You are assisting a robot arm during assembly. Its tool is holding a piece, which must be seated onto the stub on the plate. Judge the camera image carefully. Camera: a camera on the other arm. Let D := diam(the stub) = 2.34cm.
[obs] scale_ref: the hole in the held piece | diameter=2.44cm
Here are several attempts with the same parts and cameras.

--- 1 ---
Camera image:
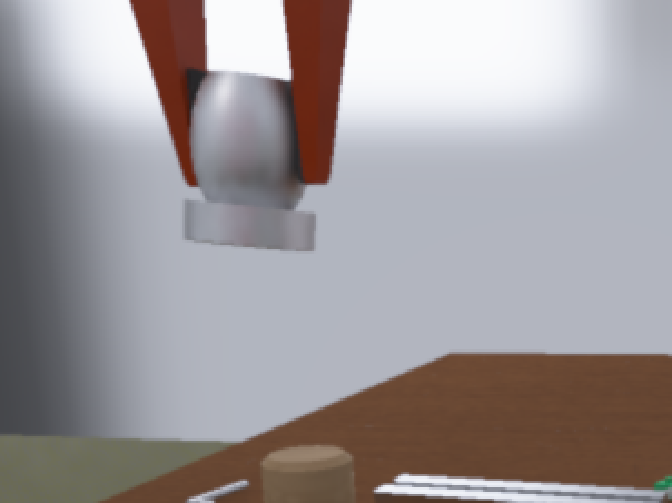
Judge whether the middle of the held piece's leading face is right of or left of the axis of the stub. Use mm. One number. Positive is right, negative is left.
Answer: -9.6
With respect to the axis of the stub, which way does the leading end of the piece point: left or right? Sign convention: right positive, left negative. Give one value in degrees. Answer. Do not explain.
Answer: -7
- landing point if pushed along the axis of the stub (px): (268, 444)

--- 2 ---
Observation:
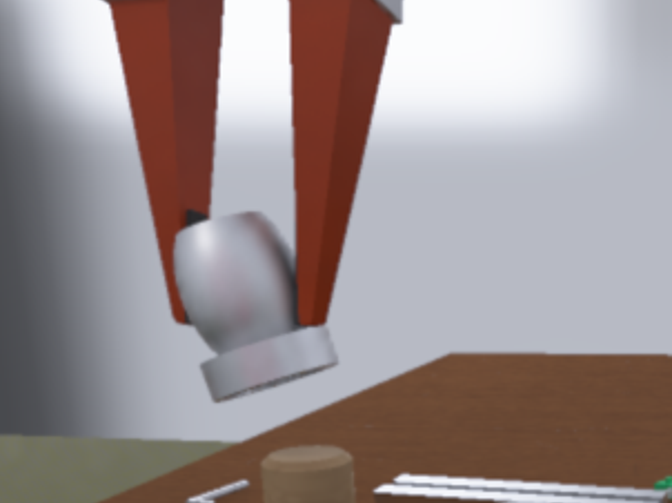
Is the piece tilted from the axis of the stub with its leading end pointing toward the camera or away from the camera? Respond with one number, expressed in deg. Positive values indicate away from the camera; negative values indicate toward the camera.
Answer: -11
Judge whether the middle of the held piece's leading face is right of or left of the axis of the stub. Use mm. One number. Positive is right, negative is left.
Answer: -5.6
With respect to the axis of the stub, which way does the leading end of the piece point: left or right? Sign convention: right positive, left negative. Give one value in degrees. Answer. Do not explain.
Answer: 15
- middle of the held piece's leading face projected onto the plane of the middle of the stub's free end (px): (284, 457)

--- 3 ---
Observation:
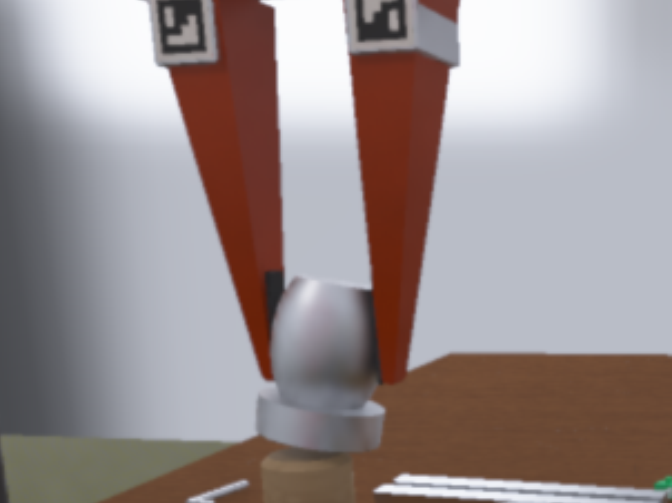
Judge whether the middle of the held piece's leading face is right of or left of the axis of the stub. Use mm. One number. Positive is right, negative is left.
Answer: 3.3
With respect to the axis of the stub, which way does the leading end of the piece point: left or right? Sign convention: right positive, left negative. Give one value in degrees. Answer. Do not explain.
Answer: -11
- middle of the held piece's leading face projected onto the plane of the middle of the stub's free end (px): (318, 449)

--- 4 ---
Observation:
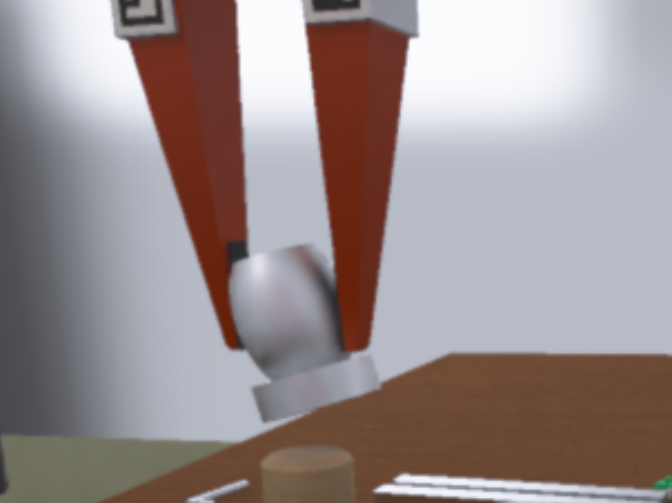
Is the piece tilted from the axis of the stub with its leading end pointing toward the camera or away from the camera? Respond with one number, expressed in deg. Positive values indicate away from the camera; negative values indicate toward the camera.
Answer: -7
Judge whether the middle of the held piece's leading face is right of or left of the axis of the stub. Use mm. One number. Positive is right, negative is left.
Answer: 5.2
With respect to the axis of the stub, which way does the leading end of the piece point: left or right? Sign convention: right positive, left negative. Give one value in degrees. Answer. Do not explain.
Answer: 13
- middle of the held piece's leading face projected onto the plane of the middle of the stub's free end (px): (325, 445)

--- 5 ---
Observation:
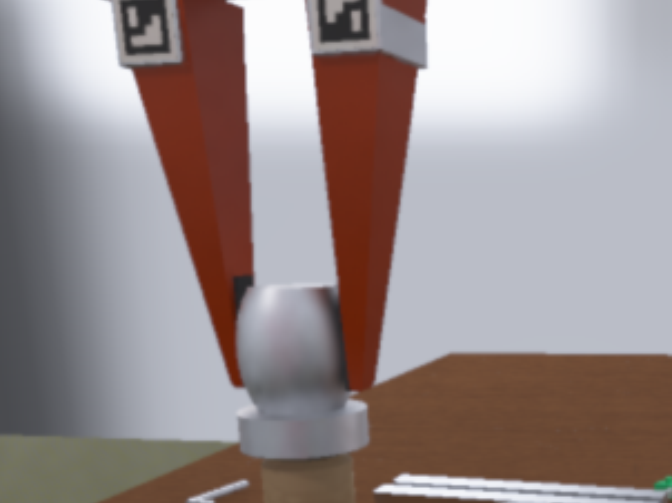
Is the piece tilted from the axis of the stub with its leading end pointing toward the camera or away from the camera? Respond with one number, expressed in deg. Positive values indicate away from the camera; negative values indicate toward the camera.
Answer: 0
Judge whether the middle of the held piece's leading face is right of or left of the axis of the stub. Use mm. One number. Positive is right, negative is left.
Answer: 0.0
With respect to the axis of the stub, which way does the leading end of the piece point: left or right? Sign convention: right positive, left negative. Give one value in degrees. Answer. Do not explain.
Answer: 0
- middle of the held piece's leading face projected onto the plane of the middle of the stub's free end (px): (306, 453)

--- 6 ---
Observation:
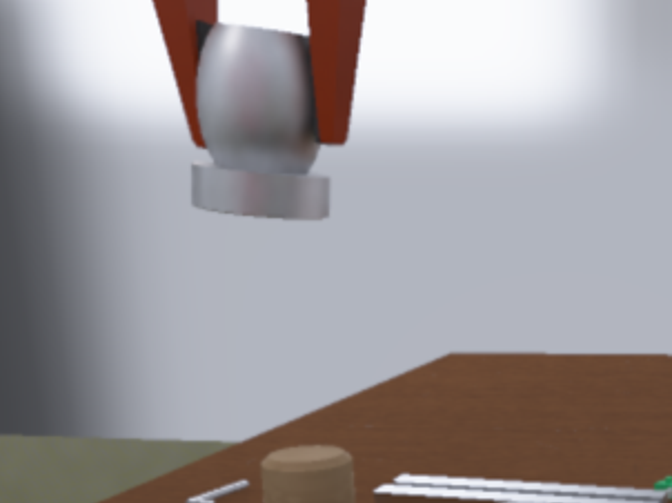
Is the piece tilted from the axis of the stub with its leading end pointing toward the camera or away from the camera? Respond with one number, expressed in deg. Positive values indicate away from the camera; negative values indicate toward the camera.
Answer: 6
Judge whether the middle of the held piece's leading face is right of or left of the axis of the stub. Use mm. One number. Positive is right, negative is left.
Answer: -5.8
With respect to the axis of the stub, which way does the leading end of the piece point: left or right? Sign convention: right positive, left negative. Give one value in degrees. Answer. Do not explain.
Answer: -6
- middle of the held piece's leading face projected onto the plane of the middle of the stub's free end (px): (283, 453)

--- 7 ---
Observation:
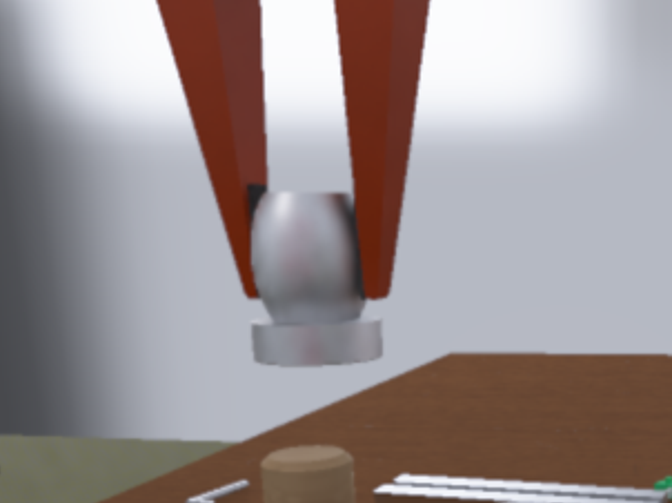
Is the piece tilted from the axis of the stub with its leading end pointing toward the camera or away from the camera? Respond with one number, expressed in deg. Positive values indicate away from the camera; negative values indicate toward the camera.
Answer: 0
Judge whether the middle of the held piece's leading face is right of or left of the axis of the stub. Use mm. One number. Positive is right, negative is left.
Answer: 5.2
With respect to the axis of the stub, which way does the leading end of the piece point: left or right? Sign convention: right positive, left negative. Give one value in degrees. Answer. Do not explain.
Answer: 0
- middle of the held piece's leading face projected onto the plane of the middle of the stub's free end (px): (326, 449)

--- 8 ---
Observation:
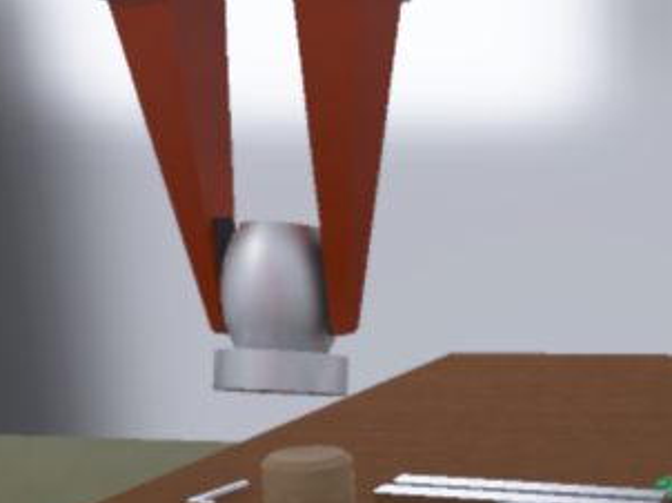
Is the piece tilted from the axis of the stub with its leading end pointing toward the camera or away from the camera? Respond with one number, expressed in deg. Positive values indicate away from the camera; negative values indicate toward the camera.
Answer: -10
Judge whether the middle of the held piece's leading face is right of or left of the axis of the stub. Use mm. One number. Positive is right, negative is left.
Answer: -4.9
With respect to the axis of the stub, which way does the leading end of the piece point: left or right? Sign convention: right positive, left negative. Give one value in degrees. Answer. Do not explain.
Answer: -6
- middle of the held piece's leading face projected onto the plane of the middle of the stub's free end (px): (287, 458)
